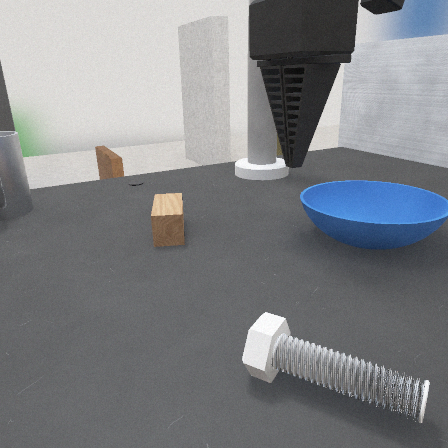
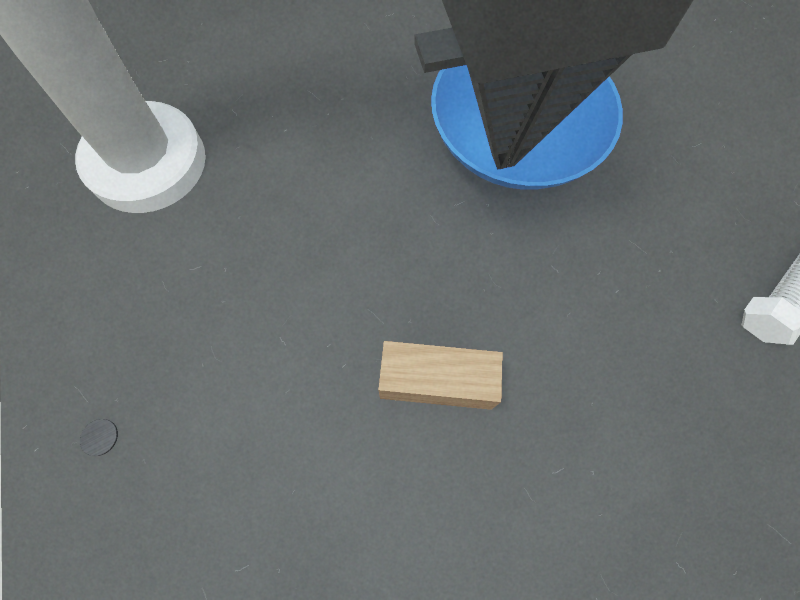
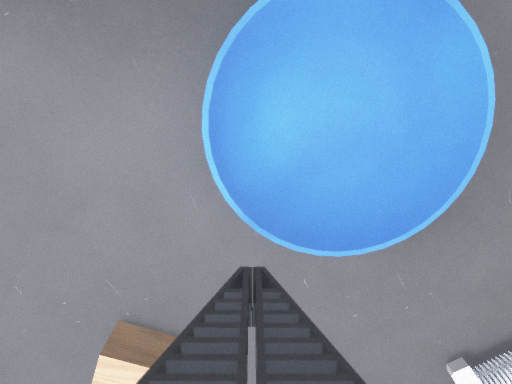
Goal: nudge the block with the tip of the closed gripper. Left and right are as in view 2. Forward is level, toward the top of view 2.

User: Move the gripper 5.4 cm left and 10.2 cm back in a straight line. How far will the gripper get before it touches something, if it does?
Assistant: All the way
